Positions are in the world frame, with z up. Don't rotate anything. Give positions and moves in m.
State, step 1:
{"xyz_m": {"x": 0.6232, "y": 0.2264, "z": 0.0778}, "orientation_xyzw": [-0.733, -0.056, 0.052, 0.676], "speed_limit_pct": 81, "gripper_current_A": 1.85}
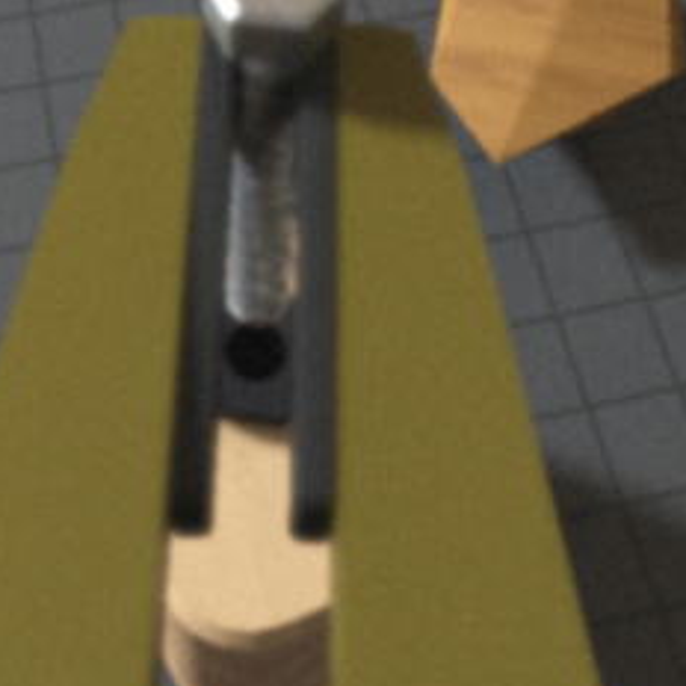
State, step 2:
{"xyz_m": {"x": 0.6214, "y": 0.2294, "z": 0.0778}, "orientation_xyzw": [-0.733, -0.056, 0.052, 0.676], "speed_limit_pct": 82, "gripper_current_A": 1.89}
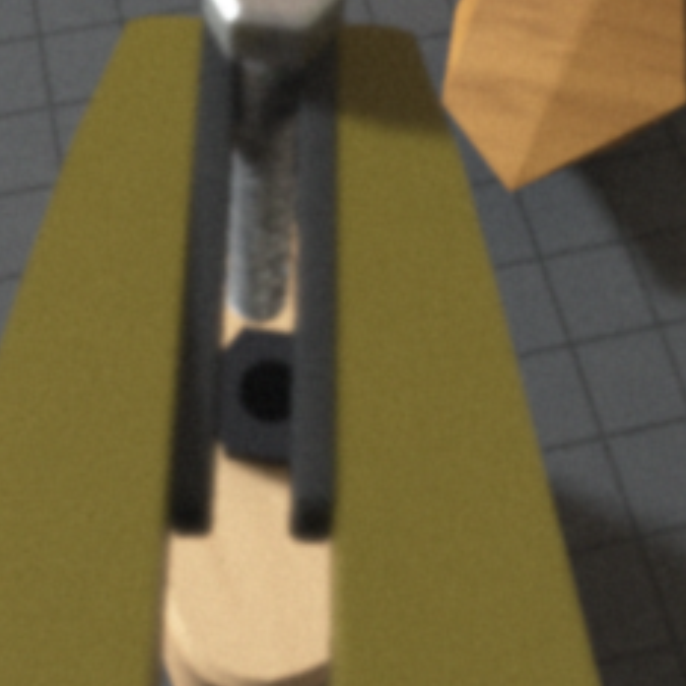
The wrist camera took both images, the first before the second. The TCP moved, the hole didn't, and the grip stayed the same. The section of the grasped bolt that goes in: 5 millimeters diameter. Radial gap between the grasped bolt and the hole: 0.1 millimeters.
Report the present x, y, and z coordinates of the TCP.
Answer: {"x": 0.6214, "y": 0.2294, "z": 0.0778}
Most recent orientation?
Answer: [-0.733, -0.056, 0.052, 0.676]
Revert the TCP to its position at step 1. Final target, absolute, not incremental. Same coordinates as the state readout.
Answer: {"x": 0.6232, "y": 0.2264, "z": 0.0778}
